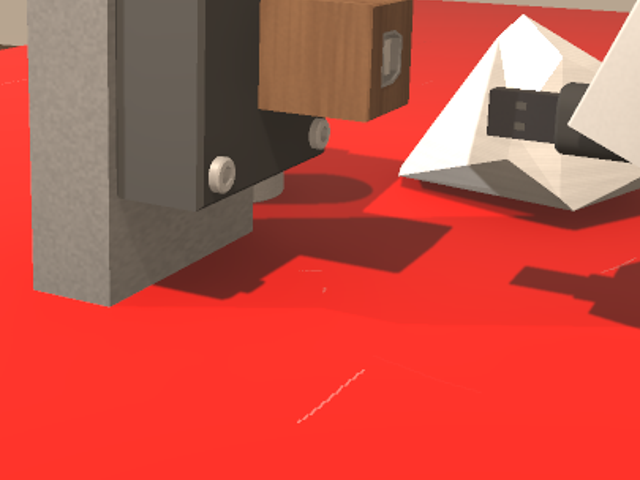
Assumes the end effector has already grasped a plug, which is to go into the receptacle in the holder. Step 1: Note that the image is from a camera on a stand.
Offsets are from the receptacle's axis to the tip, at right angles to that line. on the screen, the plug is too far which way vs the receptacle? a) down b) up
a
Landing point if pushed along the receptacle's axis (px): (389, 97)
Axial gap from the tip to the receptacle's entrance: 20 mm
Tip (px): (493, 109)
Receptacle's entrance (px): (391, 57)
